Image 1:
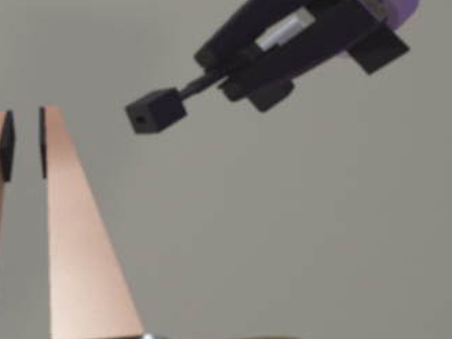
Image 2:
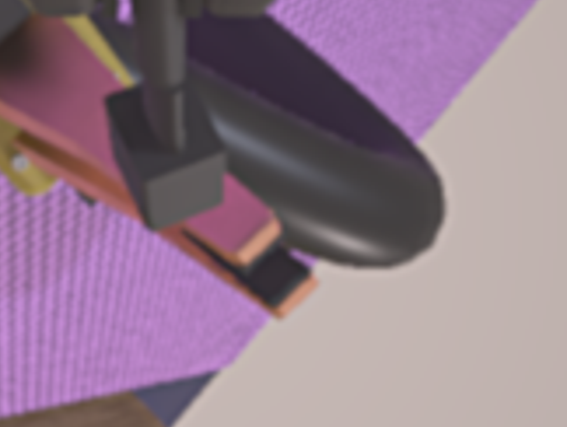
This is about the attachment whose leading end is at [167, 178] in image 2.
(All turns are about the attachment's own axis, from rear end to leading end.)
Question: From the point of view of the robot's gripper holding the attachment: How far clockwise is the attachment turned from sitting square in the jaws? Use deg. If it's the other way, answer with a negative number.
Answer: -22.2
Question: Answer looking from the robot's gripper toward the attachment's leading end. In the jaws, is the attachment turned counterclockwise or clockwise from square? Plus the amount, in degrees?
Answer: Counterclockwise, 22.2 deg
